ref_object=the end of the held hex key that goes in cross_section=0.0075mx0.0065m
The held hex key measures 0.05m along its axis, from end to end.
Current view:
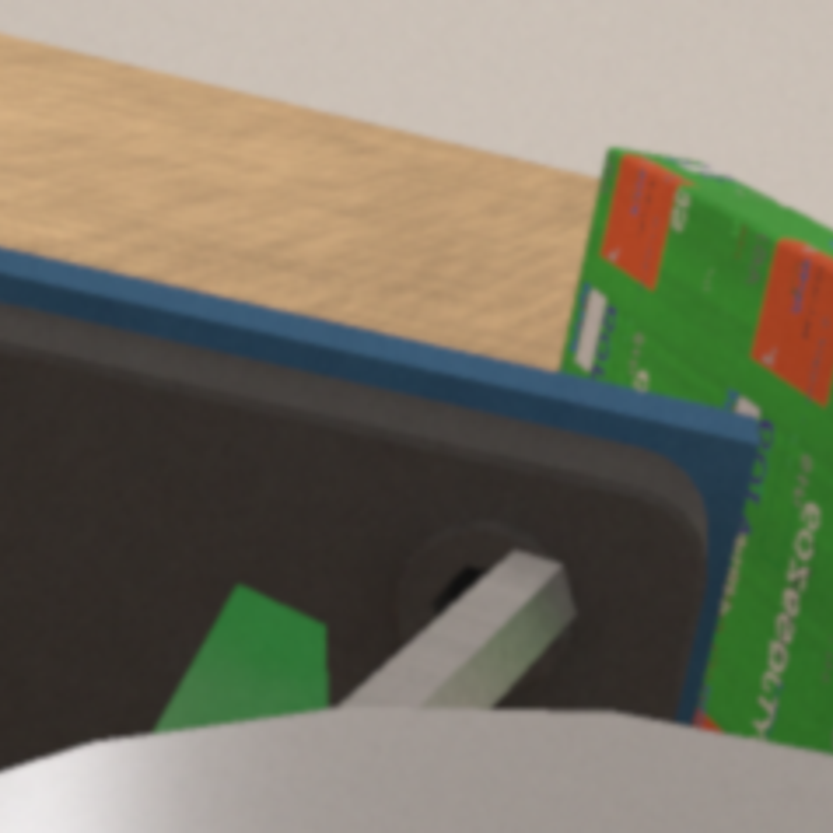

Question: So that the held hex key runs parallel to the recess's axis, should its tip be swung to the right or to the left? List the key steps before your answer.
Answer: Tip at (529, 597)
20 mm back along its center line: (461, 665)
If it were straight, that would be at (509, 682)
The difference has a component of 51.5 px to the left
At about 15.07 px/mm, that's 51.5 / 15.07 = 3.4 mm
Its rear end leans asin(3.4 / 20) = 10° that way, so its tip points to the right
So: Left

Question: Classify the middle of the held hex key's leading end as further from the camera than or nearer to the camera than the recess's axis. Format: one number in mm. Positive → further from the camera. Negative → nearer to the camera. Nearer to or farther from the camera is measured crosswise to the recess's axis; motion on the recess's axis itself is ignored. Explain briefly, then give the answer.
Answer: Tip at (529, 597), recess at (482, 614)
Gap along the axis ≈ 9.8 mm
Pushed straight in, it lands at (538, 562)
Its miss has a component of 64.9 px nearer to the camera
Scale that way ≈ 12.34 px/mm
Offset = 64.9 / 12.34 = 5.3 mm
So: -5.3
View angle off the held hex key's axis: 19°
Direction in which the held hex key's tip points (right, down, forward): [0.26, -0.08, 0.96]
